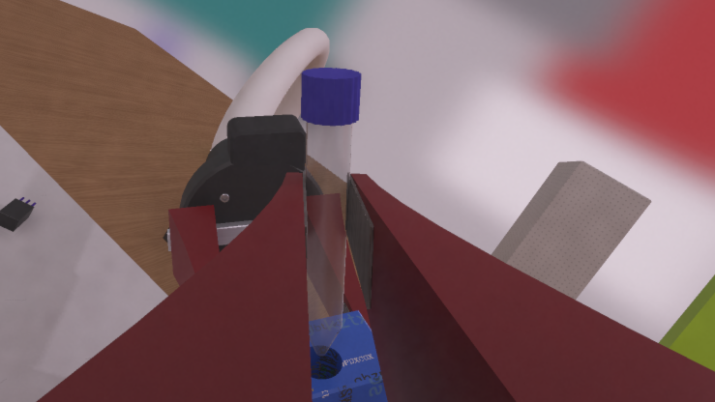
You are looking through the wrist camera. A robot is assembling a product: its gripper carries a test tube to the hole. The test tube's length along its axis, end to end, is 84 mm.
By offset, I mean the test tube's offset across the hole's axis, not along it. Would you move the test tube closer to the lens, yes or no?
Yes
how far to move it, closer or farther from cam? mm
closer, 1.7 mm
